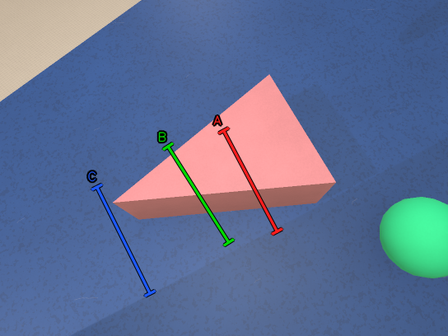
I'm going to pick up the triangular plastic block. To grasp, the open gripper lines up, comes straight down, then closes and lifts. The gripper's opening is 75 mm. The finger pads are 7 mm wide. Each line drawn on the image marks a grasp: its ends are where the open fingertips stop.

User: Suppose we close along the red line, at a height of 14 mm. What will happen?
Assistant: It's held firmly, and lifts cleanly.
